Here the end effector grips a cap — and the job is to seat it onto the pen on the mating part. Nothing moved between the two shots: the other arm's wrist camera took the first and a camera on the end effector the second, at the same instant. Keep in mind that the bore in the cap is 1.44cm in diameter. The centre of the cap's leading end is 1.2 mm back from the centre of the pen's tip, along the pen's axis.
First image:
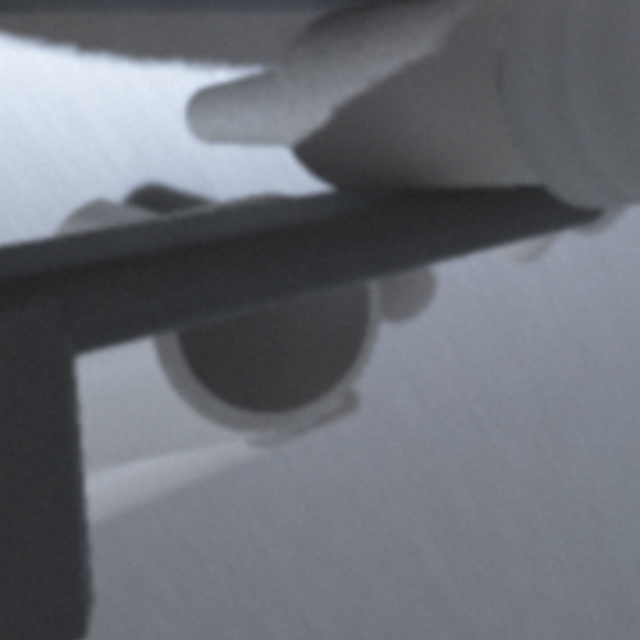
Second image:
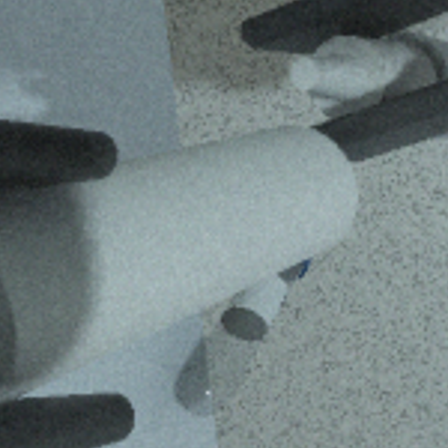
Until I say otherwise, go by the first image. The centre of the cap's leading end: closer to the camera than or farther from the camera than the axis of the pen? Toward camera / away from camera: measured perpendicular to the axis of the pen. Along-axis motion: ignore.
farther
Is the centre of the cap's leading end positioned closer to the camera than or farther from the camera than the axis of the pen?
farther
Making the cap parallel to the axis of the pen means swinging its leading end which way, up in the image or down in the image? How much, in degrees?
7° down
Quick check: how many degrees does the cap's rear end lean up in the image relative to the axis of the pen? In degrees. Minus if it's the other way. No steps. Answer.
-7
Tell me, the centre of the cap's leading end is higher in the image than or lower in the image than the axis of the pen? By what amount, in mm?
13.7 mm lower
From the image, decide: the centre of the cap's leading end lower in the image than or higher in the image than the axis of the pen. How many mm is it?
13.7 mm lower
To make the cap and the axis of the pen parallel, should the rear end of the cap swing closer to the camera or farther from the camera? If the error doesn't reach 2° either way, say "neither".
closer
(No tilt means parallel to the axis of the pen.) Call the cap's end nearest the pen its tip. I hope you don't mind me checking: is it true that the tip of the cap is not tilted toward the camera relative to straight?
No
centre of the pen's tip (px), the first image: [213, 114]
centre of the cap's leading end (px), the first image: [280, 309]
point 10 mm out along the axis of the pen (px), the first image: [83, 128]
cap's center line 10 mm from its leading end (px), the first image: [165, 334]
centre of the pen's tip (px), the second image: [305, 73]
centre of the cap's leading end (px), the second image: [298, 190]
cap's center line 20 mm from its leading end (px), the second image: [200, 223]
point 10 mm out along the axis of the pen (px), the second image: [260, 68]
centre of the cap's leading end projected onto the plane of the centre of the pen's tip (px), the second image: [303, 189]
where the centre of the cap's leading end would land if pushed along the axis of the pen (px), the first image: [296, 308]
